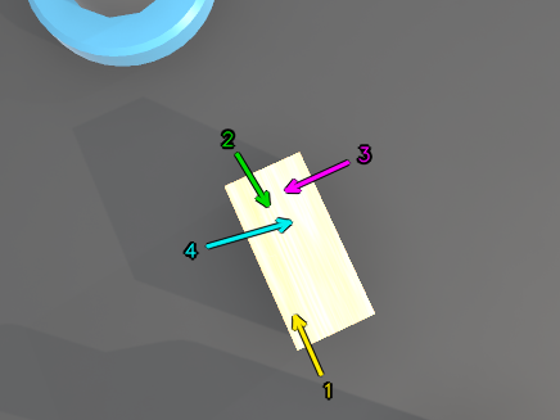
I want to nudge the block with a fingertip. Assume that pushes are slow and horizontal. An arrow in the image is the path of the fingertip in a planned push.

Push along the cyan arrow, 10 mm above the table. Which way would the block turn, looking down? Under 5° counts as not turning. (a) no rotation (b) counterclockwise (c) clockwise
c
